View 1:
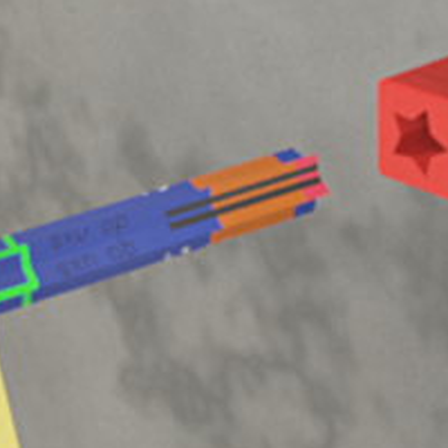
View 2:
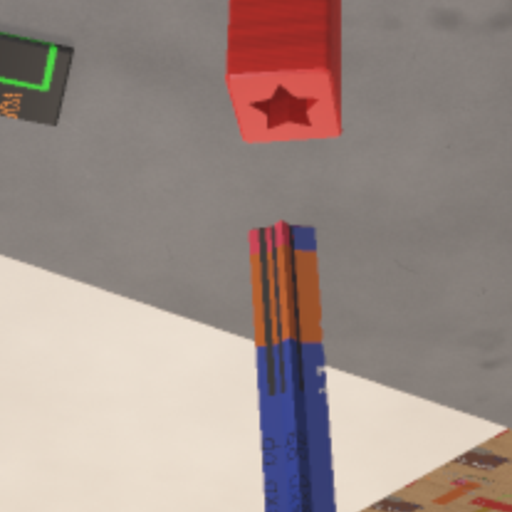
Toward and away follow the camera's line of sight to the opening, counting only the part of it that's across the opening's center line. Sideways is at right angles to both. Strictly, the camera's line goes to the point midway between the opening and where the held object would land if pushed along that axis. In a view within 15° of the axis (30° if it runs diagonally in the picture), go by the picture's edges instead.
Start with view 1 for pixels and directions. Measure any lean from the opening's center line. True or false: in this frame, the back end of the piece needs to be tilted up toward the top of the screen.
False
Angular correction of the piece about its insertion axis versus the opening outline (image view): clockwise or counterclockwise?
counterclockwise
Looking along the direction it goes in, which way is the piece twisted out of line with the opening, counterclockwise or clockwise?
It's twisted 8° clockwise out of line.
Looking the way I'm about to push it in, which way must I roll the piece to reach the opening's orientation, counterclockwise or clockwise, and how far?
Counterclockwise, 8°.
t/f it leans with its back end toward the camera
false
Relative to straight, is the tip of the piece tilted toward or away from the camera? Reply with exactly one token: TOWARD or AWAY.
TOWARD
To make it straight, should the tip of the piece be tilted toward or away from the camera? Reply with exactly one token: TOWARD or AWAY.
AWAY
